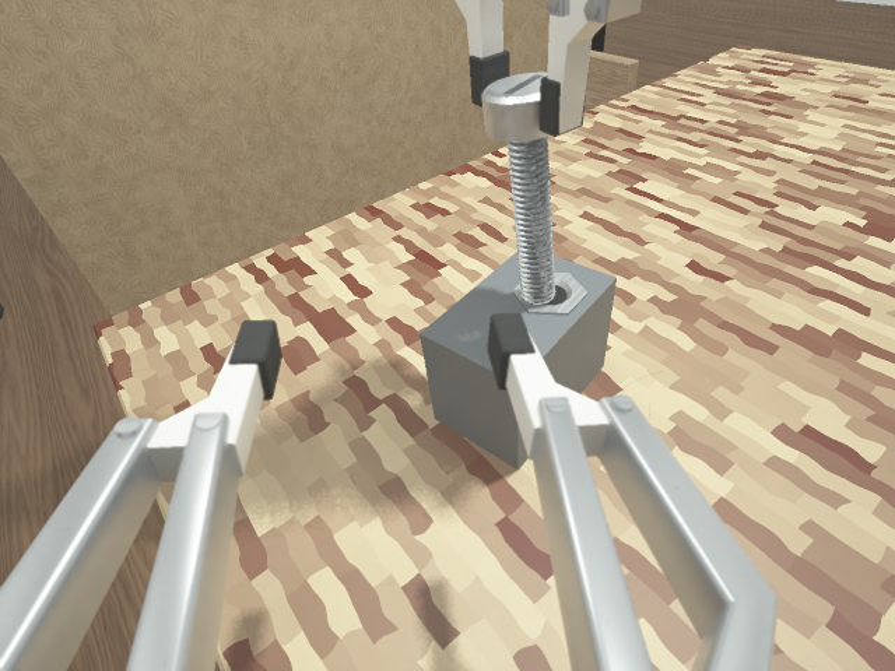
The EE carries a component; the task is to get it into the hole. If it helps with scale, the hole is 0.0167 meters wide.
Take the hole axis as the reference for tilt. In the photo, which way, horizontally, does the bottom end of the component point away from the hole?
Right

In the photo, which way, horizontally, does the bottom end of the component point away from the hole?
Right

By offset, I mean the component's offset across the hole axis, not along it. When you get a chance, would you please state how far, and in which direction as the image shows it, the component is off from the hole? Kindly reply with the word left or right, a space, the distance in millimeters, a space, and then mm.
left 5.0 mm

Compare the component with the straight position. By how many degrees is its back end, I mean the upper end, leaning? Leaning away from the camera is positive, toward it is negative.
+2°

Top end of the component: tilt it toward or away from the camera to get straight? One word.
toward

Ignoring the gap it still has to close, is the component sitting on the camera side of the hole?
Yes

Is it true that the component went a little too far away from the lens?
No
